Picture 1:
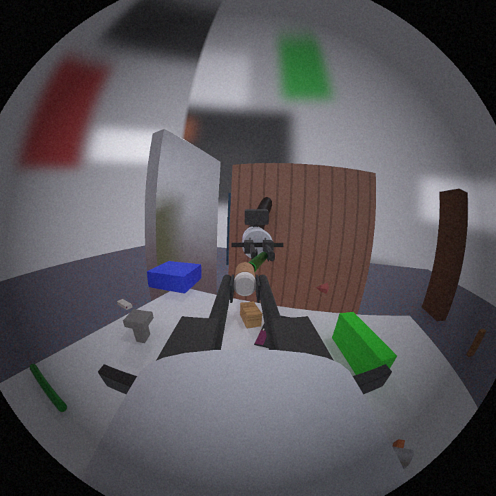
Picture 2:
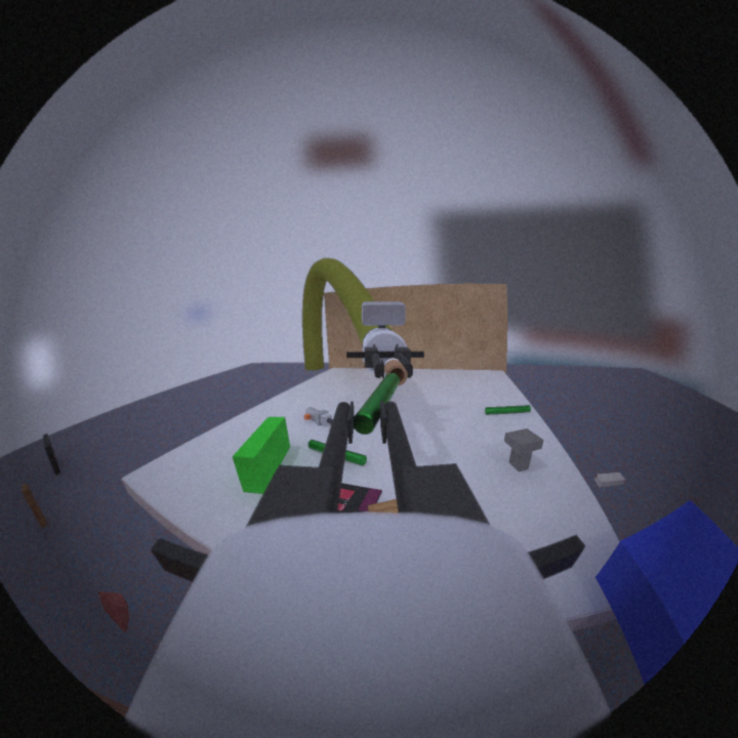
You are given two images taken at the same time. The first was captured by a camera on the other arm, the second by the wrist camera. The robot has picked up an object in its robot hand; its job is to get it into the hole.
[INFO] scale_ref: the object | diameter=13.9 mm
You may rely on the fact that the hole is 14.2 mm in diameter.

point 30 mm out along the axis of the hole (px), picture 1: (244, 263)
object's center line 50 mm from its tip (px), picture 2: (379, 400)
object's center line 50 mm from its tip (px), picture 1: (258, 260)
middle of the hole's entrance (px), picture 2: (397, 375)
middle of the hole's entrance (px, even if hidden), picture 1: (244, 271)
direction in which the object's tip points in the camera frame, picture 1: [-0.28, 0.14, -0.95]
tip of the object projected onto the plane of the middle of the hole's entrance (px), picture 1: (250, 271)
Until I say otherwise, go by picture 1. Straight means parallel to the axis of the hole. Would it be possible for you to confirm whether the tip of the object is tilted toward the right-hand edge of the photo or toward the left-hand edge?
It is tilted toward the left-hand edge.
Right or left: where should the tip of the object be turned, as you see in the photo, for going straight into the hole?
right
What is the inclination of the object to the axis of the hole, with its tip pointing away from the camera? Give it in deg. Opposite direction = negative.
-4
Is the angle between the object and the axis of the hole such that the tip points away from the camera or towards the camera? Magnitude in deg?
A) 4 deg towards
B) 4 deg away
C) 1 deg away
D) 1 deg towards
A
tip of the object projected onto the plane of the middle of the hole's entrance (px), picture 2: (390, 376)
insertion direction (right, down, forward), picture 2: [0.01, -0.22, 0.98]
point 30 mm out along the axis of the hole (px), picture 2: (401, 383)
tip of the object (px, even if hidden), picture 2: (392, 380)
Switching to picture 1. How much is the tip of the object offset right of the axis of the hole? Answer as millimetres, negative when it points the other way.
5.9
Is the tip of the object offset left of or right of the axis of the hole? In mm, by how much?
right, 5.9 mm
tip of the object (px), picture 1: (250, 268)
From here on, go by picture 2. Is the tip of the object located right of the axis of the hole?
no
